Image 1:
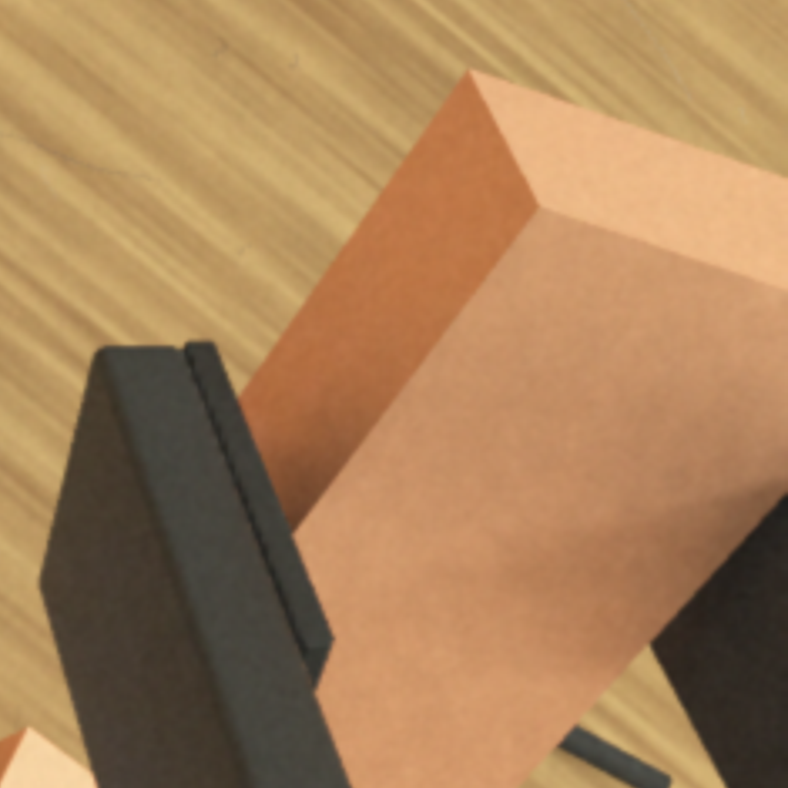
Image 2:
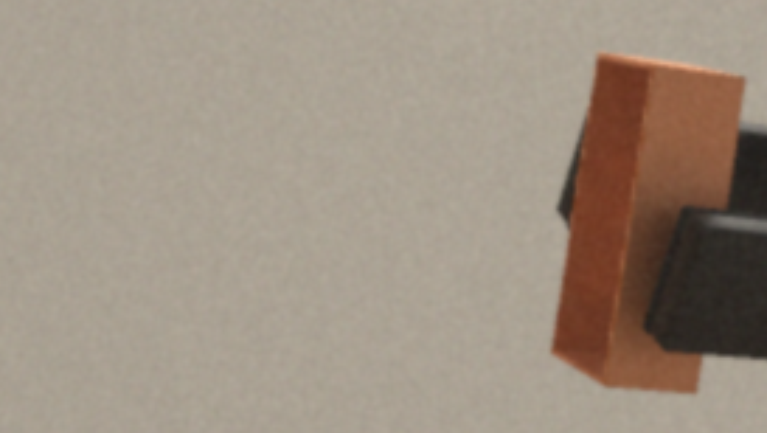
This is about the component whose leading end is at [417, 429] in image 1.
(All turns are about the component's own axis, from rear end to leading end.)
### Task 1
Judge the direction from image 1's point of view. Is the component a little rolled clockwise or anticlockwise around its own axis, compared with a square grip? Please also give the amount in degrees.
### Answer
Clockwise, 18°
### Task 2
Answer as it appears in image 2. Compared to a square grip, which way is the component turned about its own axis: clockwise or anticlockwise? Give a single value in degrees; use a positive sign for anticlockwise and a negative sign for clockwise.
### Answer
18
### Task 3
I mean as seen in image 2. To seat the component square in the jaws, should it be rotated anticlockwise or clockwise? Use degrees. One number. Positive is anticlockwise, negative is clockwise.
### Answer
-18
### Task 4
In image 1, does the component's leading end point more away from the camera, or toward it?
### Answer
Away
